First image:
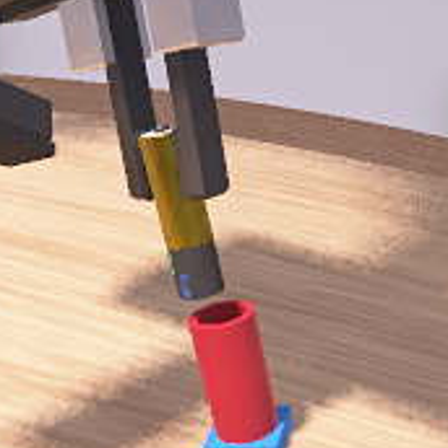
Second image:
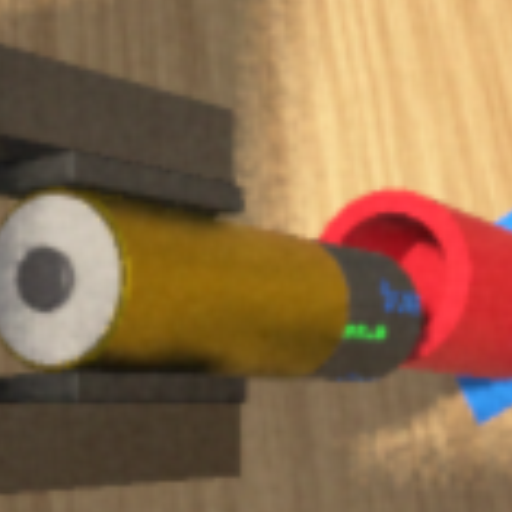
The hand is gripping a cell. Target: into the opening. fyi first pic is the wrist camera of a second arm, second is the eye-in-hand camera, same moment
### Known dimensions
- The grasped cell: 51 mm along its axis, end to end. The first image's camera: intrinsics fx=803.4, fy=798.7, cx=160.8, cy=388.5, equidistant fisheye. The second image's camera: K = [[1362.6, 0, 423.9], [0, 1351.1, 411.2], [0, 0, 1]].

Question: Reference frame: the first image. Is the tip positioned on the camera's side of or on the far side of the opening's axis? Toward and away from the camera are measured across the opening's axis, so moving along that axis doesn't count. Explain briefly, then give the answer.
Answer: The first image: tip at (202, 292), opening at (220, 314)
The second image: tip at (364, 316), opening at (387, 277)
Let g be the gap along the axis, d the offset away from the first image's camera, and s the offset to the right in the first image
s ≈ -3.9 mm
In the first image it looks 7.8 mm out along the axis: 0.92 g + 0.38 d = 7.8
In the second image it looks 4.8 mm across the axis (down is positive): 0.9 d - 0.44 s = 4.8
Solving: g = 7.1 mm, d = 3.4 mm
=> far side
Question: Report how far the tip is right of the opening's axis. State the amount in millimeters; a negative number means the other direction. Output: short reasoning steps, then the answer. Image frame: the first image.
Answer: Tip at (202, 292), opening at (220, 314)
Gap along the axis ≈ 7.0 mm
Pushed straight in, it lands at (207, 312)
Its miss has a component of 12.9 px left
Scale that way ≈ 3.32 px/mm
Offset = 12.9 / 3.32 = 3.9 mm
=> -3.9
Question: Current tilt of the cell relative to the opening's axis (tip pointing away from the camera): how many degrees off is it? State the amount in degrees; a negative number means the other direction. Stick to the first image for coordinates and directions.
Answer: -2
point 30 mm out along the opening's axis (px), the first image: (198, 220)
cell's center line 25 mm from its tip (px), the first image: (182, 213)
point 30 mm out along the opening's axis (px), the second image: (247, 242)
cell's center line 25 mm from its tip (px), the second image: (235, 301)
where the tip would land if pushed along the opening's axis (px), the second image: (392, 321)
